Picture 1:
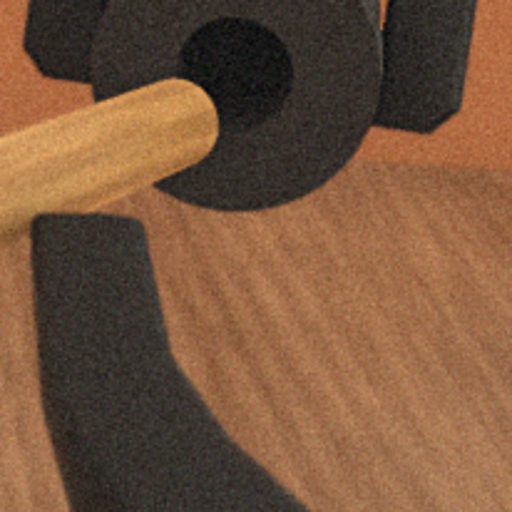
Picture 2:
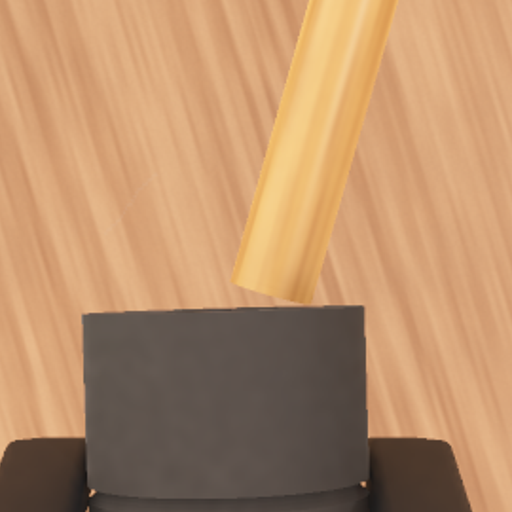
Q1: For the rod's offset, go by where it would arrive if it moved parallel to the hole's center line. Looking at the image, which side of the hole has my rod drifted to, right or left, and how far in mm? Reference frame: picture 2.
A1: Right, 3.3 mm
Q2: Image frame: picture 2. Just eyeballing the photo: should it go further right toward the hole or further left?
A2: It should go further left.
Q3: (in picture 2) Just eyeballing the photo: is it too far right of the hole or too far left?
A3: It's too far right.
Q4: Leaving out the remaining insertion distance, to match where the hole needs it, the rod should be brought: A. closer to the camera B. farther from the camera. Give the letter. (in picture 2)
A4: A
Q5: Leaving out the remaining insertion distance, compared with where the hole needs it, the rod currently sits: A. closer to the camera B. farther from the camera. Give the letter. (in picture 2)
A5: B
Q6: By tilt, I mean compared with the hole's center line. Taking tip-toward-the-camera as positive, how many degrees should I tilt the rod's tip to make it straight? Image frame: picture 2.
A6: 4 degrees
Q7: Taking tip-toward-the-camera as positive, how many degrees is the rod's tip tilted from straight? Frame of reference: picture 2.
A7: -4 degrees
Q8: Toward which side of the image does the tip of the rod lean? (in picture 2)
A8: Left
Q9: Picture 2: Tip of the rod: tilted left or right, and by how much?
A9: Left by 17°
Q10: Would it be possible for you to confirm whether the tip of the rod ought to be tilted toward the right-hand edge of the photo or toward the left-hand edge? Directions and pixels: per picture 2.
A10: It ought to be tilted toward the right-hand edge.
